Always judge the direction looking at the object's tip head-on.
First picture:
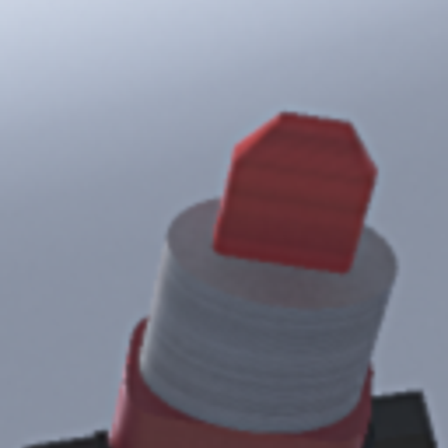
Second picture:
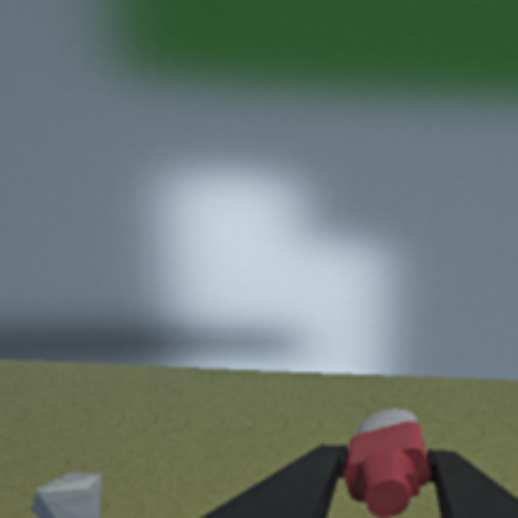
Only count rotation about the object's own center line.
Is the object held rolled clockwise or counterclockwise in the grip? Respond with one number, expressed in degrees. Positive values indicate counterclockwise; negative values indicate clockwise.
-18.2
